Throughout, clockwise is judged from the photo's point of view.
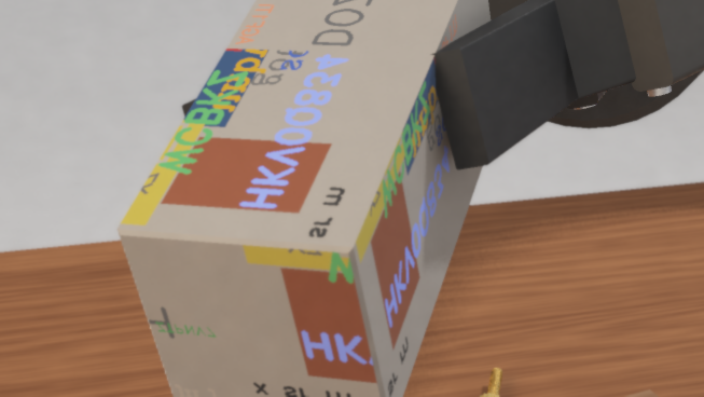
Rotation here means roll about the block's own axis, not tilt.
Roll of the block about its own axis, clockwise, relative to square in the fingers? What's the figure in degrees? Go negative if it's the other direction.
15
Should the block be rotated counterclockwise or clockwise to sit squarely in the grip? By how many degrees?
15° counterclockwise
